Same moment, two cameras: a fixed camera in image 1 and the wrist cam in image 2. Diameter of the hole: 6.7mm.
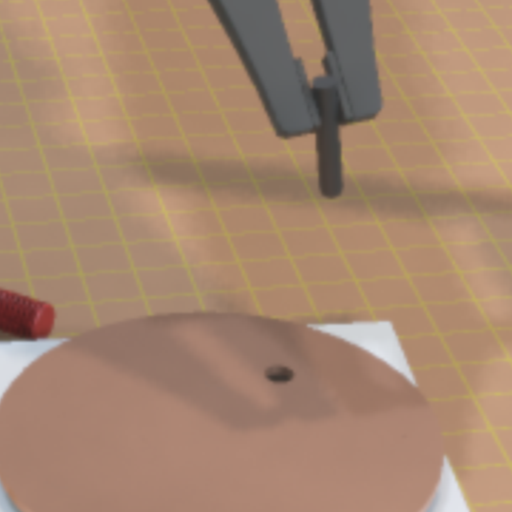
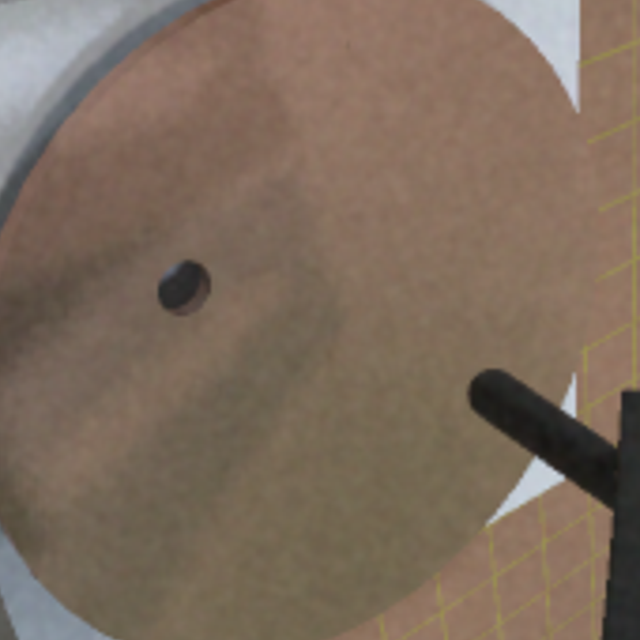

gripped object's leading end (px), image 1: (331, 196)
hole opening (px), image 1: (279, 374)
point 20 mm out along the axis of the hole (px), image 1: (285, 295)
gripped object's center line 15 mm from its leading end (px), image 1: (327, 134)
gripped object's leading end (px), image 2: (475, 381)
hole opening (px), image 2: (184, 288)
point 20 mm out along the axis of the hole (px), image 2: (287, 356)
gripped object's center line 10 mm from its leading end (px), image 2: (553, 435)
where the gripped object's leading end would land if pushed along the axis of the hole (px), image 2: (206, 220)
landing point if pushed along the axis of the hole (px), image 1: (314, 383)

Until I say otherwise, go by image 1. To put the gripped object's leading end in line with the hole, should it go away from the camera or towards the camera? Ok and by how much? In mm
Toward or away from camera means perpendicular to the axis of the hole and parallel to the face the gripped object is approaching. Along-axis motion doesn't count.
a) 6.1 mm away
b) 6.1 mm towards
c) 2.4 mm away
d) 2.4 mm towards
c

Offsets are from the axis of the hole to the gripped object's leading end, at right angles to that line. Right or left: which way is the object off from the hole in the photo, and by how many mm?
Right, 7.9 mm

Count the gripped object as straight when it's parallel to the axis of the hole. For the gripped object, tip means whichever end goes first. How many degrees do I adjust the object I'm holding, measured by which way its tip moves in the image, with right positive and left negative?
-8°

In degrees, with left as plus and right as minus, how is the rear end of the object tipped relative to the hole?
+8°

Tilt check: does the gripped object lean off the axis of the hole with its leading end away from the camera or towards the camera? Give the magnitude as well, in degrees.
6° away

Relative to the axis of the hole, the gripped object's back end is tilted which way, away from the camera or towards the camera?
towards

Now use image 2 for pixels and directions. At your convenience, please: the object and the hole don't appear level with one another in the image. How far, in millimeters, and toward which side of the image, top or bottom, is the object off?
Toward the top, 7.9 mm

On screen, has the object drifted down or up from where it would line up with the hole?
Up
